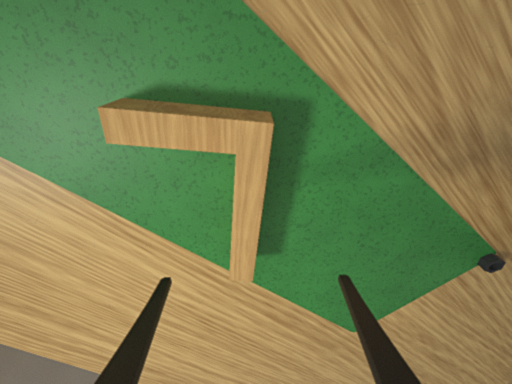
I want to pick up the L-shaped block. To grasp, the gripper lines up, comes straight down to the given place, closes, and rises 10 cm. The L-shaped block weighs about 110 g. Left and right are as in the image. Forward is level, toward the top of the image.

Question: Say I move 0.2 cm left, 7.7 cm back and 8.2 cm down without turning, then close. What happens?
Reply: It's held firmly, and lifts cleanly.
